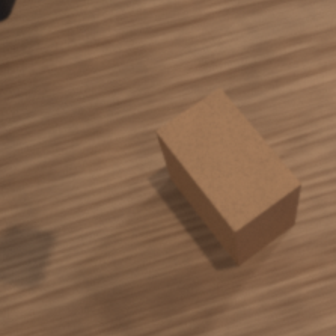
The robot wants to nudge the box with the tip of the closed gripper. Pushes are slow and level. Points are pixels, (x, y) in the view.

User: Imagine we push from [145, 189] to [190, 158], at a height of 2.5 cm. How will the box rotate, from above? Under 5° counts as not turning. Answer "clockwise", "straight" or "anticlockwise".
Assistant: clockwise
